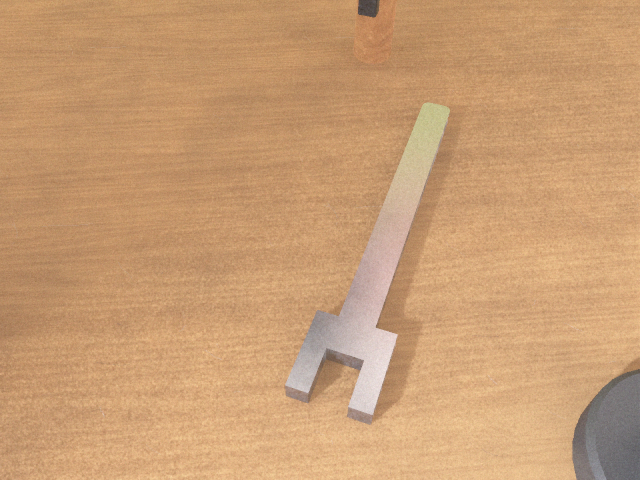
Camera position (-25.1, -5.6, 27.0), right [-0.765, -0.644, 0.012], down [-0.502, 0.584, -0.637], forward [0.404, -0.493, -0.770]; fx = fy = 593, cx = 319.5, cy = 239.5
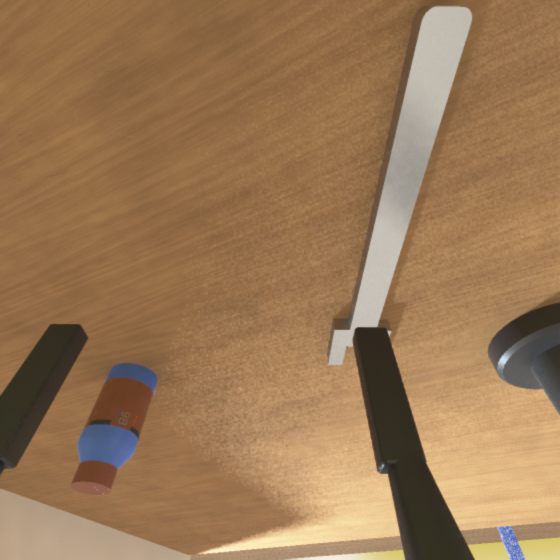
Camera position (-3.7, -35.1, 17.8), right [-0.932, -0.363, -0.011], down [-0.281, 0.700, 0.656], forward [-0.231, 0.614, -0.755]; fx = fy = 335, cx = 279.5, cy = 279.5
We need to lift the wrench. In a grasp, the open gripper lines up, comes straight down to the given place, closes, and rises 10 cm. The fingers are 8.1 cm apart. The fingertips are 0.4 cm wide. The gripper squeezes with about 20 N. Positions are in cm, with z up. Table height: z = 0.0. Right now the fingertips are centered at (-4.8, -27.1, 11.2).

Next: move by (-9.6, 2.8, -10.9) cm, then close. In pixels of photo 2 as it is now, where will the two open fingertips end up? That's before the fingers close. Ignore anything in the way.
(312, 265) and (434, 266)

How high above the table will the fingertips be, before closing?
0.3 cm

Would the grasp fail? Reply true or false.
false

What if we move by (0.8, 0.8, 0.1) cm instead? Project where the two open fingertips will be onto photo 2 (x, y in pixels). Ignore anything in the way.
(57, 344) and (319, 347)

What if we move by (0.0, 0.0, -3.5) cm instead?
(127, 259) and (338, 262)

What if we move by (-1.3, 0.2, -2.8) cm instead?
(156, 286) and (369, 288)

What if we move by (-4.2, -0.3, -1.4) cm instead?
(229, 324) and (457, 327)

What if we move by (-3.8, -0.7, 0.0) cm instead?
(213, 346) and (470, 349)

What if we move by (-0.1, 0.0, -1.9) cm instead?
(114, 289) and (347, 291)
